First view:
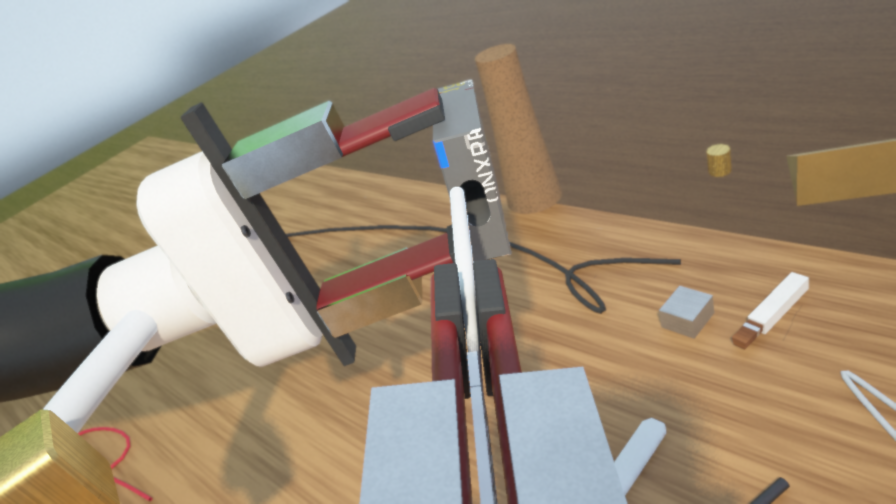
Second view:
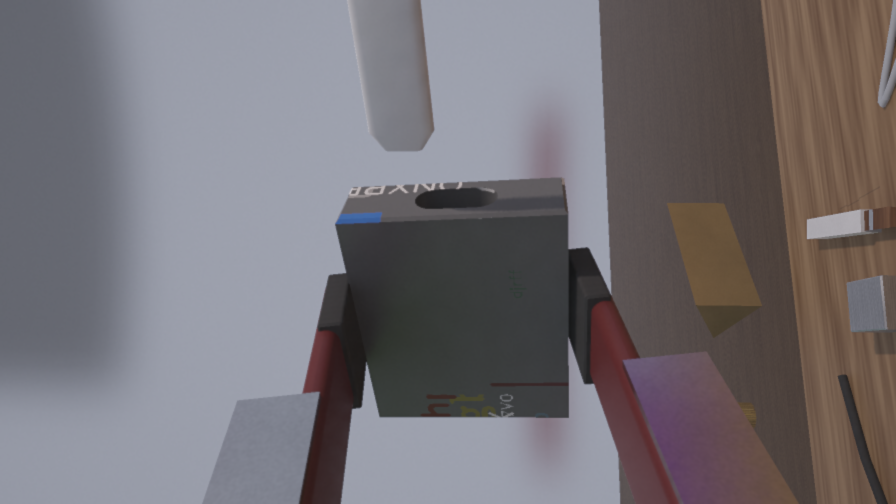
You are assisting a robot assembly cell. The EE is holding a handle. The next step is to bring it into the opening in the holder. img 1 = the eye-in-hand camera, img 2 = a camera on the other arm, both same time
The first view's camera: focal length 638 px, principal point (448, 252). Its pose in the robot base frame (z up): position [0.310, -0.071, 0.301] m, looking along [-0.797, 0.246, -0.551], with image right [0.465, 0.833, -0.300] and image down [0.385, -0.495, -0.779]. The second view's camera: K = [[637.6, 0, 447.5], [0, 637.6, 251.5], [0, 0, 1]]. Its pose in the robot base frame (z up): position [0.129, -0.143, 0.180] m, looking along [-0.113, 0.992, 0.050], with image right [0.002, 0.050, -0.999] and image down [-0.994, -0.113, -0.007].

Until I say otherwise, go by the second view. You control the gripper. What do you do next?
Roll the handle 6° counterclockwise, as seen from its rear end. Shift the handle 9.9 mm right and 2.4 mm farther from the camera. Then guide it straight in.
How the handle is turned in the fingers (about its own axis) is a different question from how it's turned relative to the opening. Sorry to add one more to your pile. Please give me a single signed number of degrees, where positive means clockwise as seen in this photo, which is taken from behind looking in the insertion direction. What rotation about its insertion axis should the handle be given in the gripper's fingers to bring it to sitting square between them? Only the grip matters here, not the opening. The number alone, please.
3
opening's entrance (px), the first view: (474, 203)
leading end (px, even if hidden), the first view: (458, 200)
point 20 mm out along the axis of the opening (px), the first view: (477, 229)
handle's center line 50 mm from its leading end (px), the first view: (467, 283)
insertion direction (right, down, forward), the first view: [-0.02, -0.50, 0.87]
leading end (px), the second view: (403, 148)
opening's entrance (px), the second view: (456, 198)
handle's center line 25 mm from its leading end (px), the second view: (387, 26)
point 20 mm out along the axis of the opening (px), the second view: (447, 114)
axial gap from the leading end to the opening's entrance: 14.5 mm
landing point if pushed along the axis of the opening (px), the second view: (412, 208)
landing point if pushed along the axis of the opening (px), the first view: (457, 183)
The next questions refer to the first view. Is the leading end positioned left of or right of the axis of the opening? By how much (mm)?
left, 5.5 mm
